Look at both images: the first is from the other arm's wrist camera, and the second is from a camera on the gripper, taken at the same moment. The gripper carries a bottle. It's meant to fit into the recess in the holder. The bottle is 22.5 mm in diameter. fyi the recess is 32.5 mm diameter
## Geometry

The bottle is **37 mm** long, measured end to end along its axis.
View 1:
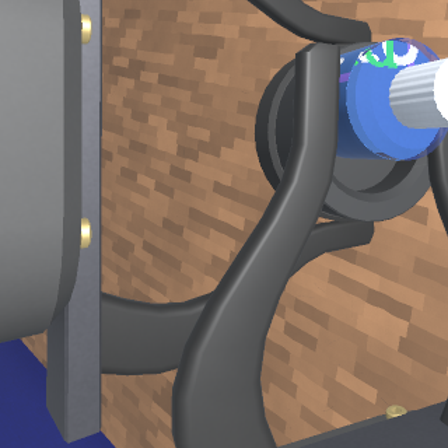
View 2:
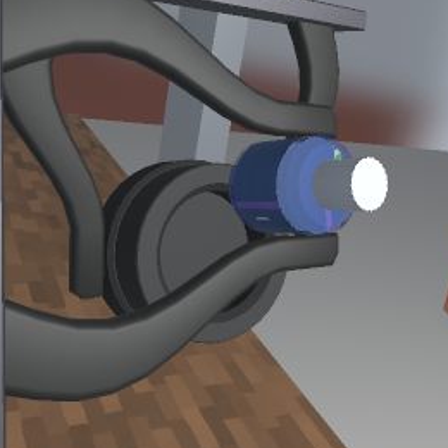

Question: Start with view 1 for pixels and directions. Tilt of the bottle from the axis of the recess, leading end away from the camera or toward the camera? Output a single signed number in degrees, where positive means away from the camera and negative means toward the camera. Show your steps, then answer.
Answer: Leading end at (344, 107)
30 mm back along its center line: (432, 95)
If it were straight, that would be at (432, 97)
The difference has a component of 0.2 px away from the camera
At about 4.49 px/mm, that's 0.2 / 4.49 = 0.0 mm
Its back end leans asin(0.0 / 30) = 0° that way
Final answer: 0

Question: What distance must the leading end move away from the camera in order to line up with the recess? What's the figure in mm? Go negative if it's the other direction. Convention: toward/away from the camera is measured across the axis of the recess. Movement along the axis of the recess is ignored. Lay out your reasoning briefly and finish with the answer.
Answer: View 1: leading end at (344, 107), recess at (377, 131)
View 2: leading end at (261, 186), recess at (220, 252)
Let g be the gap along the axis, d the offset away from view 1's camera, and s the offset downward in view 1
s ≈ -6.3 mm
In view 1 it looks -7.1 mm out along the axis: 0.56 g + 0.83 d + 0.04 s = -7.1
In view 2 it looks -17.5 mm across the axis (down is positive): 0.96 d + 0.28 s = -17.5
Solving: g = 12.1 mm, d = -16.4 mm
Final answer: +16.4

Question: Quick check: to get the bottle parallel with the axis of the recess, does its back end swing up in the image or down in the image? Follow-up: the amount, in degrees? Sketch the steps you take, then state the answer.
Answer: Leading end at (344, 107)
30 mm back along its center line: (432, 95)
If it were straight, that would be at (432, 97)
The difference has a component of 2.0 px up in the image
At about 5.82 px/mm, that's 2.0 / 5.82 = 0.3 mm
Its back end leans asin(0.3 / 30) = 1° that way, so its leading end points down in the image
Final answer: 1° down

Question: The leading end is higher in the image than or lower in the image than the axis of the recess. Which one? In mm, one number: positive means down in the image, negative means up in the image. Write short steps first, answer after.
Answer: Leading end at (344, 107), recess at (377, 131)
Gap along the axis ≈ 12.0 mm
Pushed straight in, it lands at (319, 110)
Its miss has a component of 25.0 px up in the image
Scale that way ≈ 3.98 px/mm
Offset = 25.0 / 3.98 = 6.3 mm
Final answer: -6.3
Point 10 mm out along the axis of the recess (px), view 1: (400, 130)
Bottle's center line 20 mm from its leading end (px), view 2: (314, 185)
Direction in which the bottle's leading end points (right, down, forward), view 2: [-0.69, 0.01, 0.73]
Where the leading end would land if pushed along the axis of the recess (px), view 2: (234, 187)

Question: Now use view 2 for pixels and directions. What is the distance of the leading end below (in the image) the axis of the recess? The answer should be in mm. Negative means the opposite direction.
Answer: -17.2
